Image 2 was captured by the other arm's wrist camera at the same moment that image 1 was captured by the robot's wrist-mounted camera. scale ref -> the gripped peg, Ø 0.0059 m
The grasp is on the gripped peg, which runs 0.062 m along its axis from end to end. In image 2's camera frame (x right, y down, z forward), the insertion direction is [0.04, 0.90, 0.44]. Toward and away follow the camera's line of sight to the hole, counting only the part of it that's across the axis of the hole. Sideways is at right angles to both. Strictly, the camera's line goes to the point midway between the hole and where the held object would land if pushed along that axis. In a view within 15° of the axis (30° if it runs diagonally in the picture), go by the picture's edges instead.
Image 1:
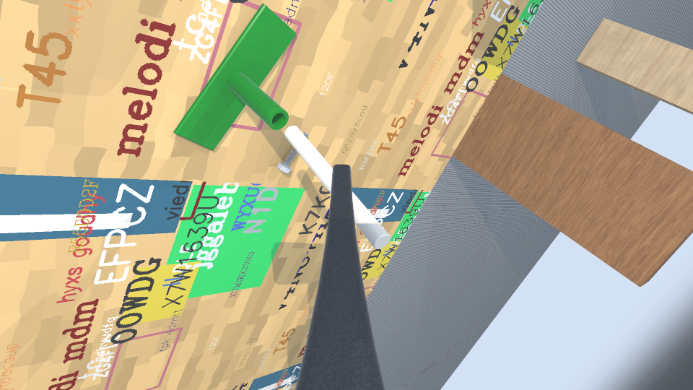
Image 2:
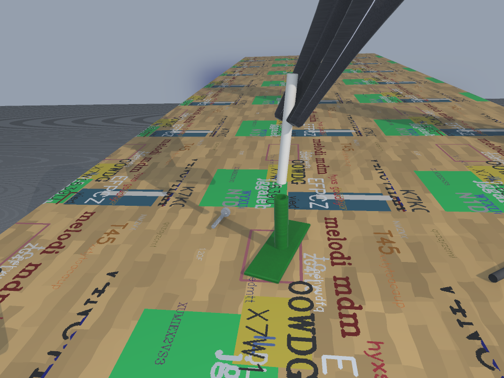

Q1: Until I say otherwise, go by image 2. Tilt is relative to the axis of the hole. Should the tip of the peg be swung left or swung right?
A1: It should be swung right.
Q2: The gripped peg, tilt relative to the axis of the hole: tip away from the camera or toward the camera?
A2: toward
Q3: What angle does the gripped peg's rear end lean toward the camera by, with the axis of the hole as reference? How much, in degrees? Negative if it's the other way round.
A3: -3.0
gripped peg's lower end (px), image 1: (291, 131)
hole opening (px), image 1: (278, 120)
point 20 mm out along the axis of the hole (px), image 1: (306, 145)
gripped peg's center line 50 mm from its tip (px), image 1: (360, 215)
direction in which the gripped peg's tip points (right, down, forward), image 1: [-0.51, -0.61, 0.61]
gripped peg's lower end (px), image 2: (281, 182)
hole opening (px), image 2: (281, 197)
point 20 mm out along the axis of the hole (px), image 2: (281, 166)
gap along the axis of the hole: 9.4 mm
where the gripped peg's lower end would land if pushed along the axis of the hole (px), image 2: (281, 197)
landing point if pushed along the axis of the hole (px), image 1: (278, 120)
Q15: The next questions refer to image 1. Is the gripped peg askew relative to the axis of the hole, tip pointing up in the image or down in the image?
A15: up
